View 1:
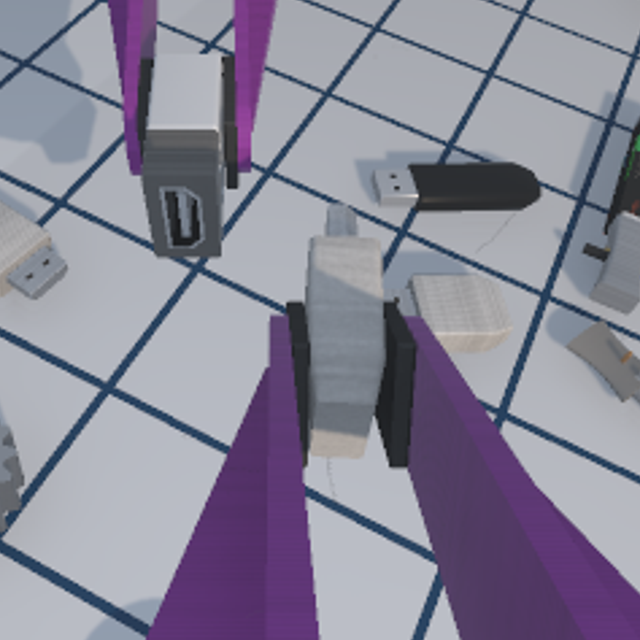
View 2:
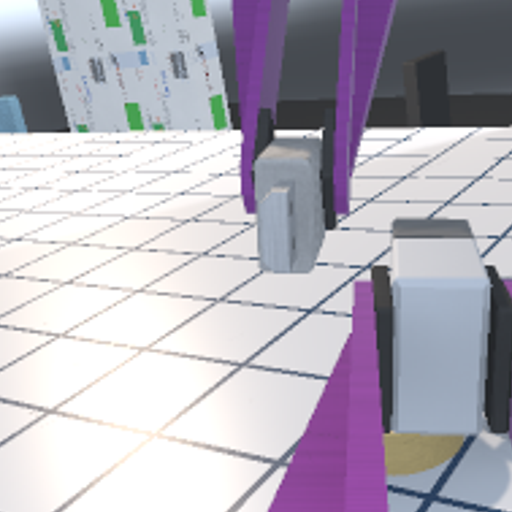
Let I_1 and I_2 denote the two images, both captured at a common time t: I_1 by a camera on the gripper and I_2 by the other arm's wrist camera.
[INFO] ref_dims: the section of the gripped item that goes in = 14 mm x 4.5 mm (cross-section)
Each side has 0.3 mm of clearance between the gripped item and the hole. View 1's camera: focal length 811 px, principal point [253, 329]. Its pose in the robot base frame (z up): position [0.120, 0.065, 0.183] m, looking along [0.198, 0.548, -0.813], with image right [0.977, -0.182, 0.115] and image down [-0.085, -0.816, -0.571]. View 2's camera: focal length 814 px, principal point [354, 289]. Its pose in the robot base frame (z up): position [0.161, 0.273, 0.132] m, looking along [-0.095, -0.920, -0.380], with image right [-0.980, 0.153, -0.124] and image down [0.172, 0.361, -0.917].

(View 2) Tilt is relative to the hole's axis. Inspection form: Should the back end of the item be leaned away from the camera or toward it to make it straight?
The back end should be leaned 3° away from the camera.
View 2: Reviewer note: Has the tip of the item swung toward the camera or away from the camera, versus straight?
The tip has swung 3° away from the camera.
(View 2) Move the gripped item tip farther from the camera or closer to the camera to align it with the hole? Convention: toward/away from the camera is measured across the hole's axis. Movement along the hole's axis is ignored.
farther
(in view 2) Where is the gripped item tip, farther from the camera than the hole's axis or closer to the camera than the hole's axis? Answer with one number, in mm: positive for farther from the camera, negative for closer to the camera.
-2.0
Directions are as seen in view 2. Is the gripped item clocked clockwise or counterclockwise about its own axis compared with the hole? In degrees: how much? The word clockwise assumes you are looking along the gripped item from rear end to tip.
0 deg
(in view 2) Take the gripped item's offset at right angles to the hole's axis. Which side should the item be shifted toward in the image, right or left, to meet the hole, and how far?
Right, 25.8 mm
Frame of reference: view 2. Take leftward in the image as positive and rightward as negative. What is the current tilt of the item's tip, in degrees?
2°
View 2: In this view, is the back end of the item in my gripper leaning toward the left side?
No
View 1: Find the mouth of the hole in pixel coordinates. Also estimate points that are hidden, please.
[183, 219]
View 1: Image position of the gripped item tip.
[339, 233]
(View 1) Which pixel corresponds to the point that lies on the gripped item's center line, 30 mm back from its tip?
[340, 402]
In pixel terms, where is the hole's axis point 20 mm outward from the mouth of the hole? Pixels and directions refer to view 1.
[176, 320]
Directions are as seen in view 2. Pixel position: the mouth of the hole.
[428, 284]
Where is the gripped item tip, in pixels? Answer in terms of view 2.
[274, 234]
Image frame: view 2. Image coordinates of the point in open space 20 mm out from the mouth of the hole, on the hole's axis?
[423, 248]
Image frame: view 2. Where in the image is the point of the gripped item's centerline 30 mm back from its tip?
[300, 187]
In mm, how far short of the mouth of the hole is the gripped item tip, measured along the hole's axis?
7.6 mm
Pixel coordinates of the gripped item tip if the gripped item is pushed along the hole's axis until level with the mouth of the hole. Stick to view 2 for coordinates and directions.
[268, 247]
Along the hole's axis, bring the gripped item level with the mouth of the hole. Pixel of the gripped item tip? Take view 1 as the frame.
[337, 196]
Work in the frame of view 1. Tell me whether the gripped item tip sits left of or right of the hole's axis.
right
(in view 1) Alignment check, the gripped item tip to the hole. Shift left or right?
left
